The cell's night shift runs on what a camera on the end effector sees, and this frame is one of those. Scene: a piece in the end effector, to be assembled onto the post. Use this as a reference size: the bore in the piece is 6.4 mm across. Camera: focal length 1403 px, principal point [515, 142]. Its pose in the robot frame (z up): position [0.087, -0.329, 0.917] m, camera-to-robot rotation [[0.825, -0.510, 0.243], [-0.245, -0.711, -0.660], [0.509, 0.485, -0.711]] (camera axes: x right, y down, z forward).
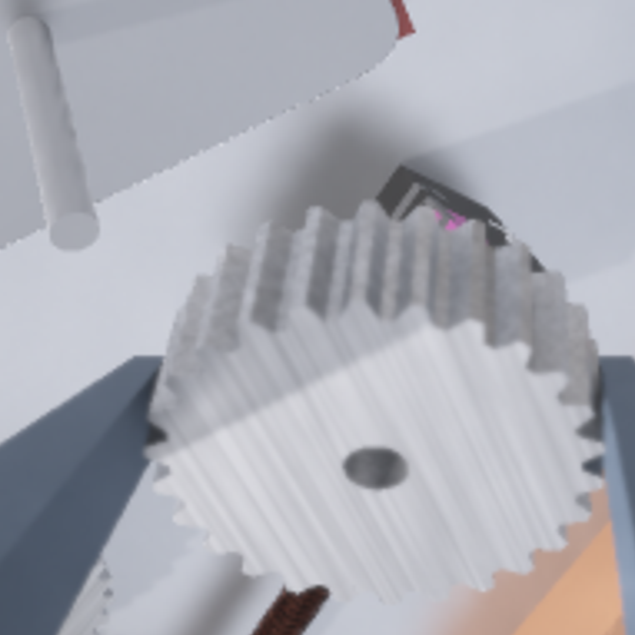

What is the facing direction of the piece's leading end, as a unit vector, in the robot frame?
[0.50, -0.10, -0.86]
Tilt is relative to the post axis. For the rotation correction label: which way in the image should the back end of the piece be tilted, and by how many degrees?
Right, 22°
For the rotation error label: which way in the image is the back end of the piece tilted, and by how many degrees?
Left, 22°
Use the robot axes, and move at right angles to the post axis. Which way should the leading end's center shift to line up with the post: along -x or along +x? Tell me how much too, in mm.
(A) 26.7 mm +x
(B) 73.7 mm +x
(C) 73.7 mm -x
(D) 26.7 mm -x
D
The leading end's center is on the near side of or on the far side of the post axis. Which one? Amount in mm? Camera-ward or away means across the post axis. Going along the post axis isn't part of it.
near side, 0.2 mm
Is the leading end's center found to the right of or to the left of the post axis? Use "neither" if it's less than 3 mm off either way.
right
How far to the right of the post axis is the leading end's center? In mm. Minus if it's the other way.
27.4
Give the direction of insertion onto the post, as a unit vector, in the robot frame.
[0.16, 0.00, -0.99]
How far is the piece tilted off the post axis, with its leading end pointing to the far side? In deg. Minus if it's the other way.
3
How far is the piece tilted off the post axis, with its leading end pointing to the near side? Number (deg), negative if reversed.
-3
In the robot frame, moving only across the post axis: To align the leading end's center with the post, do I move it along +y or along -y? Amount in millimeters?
+y, 4.1 mm
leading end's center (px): [386, 365]
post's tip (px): [74, 232]
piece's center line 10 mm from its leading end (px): [379, 439]
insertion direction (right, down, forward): [-0.37, -0.56, 0.74]
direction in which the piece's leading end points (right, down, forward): [0.00, -0.61, 0.80]
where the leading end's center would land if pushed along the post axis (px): [294, 159]
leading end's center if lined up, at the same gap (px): [127, 461]
